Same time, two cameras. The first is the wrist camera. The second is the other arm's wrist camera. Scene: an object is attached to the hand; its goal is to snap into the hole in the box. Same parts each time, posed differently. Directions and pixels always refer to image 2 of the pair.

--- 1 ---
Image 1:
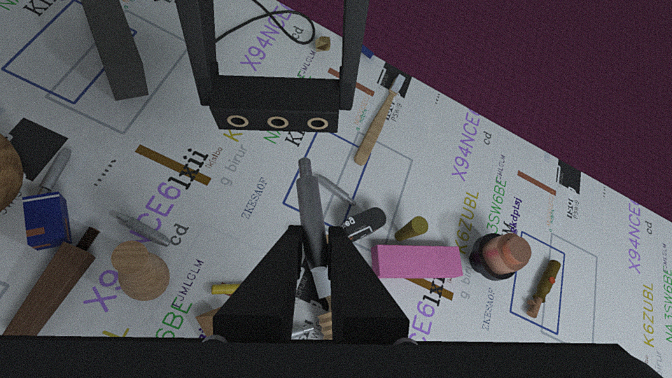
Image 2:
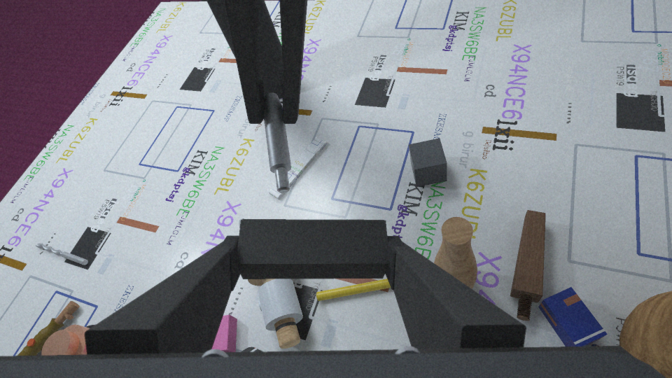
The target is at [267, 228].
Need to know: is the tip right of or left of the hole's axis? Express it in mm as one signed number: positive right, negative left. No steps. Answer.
6
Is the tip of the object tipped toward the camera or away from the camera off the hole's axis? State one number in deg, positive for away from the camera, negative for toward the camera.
6
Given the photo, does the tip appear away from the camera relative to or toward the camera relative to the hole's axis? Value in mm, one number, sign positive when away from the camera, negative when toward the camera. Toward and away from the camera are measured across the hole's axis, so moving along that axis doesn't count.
1

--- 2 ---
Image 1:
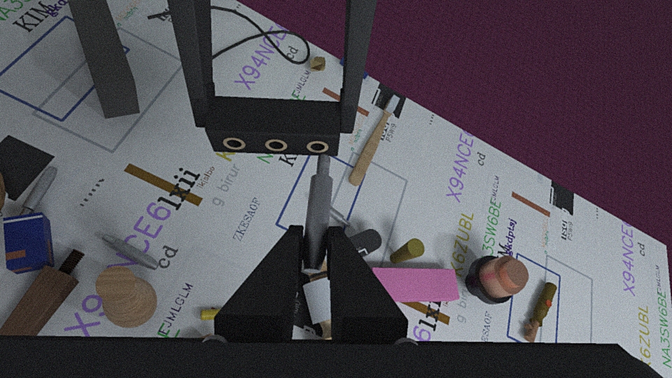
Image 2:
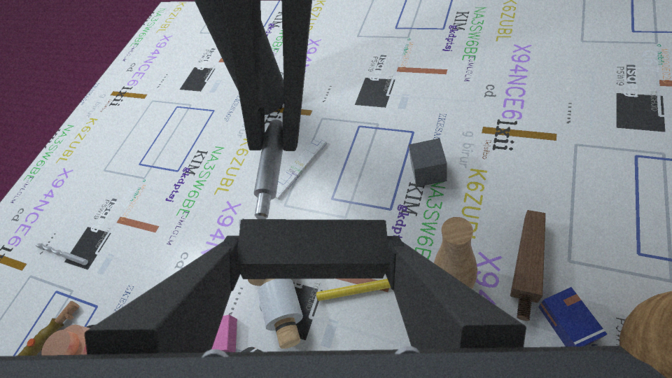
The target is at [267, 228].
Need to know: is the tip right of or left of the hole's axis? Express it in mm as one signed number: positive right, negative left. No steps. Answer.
-3

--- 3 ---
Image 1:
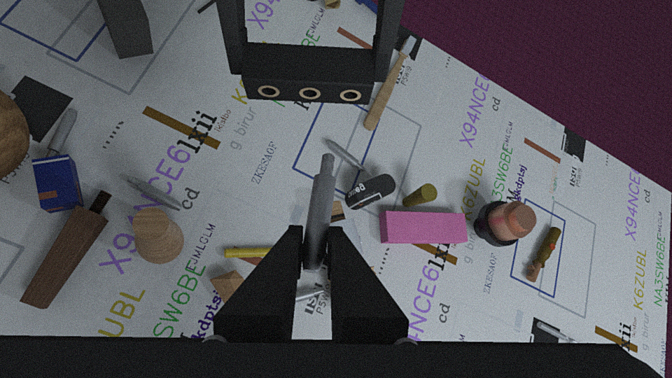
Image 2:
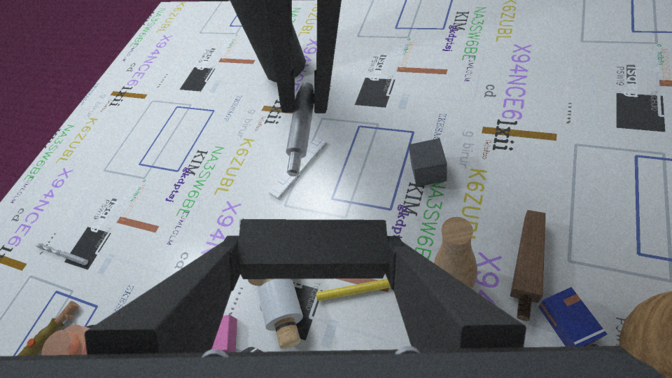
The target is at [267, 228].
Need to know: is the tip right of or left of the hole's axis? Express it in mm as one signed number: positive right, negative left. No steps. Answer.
9
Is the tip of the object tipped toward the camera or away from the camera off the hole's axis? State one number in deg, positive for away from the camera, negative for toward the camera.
6
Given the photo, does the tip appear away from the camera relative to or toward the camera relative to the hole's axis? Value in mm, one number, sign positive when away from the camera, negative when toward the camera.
2

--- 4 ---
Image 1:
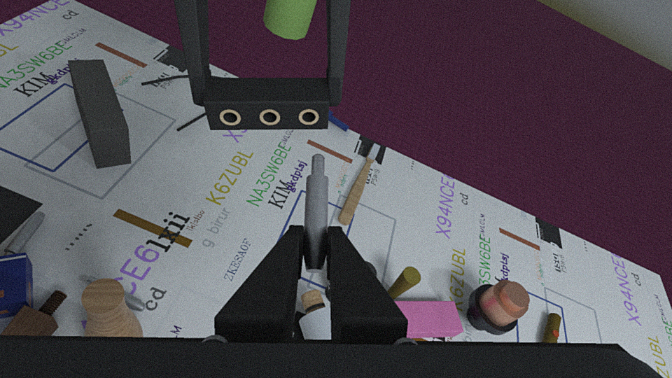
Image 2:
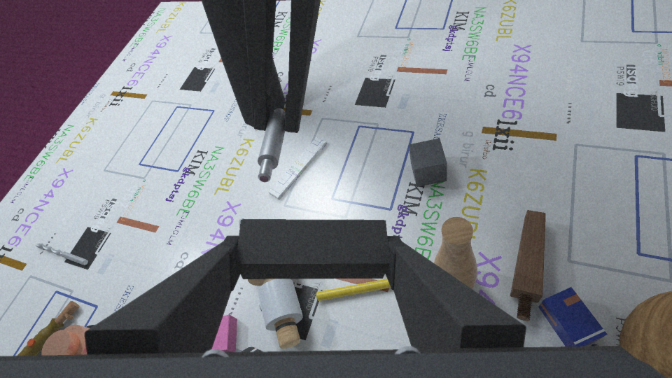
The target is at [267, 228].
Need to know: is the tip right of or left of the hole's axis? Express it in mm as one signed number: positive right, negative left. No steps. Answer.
-3
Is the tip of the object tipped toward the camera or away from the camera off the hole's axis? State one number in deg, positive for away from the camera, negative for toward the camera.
-13
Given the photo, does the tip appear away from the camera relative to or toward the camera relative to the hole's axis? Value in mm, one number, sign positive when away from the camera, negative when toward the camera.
2

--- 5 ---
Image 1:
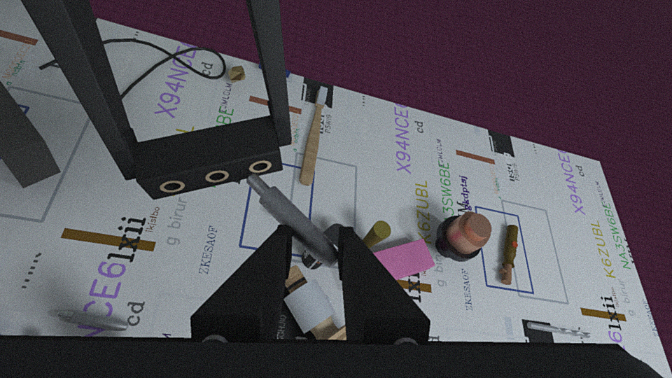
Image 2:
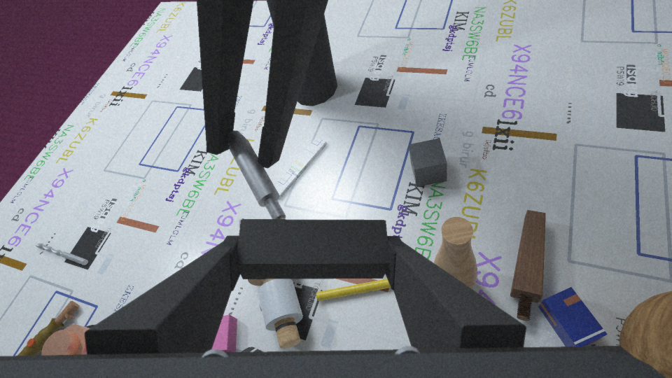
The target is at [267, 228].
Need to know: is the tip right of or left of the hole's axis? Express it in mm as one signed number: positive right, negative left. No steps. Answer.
5

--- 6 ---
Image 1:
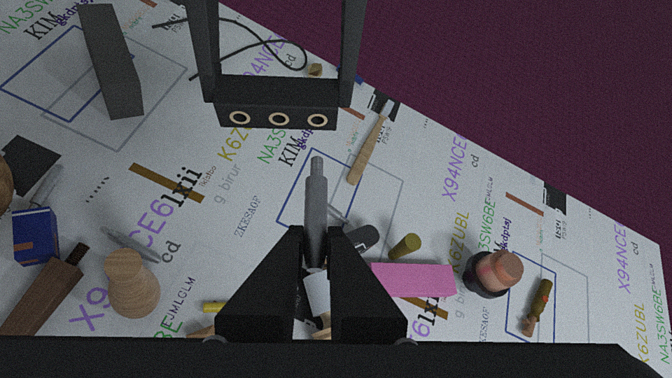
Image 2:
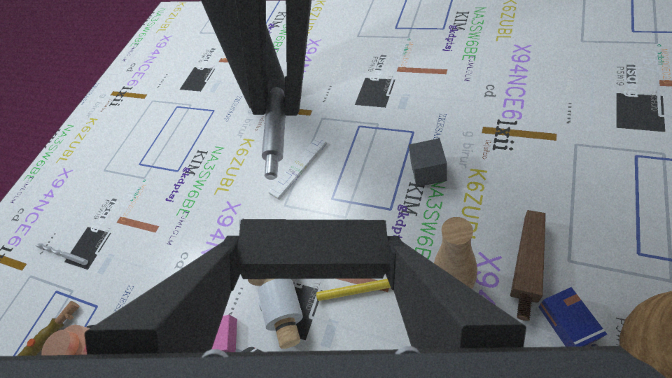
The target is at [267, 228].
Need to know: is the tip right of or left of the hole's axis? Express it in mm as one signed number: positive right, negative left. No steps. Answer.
0
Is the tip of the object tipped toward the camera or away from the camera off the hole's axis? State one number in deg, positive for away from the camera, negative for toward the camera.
0
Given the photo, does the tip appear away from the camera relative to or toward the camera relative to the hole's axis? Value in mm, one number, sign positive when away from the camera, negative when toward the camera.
-2
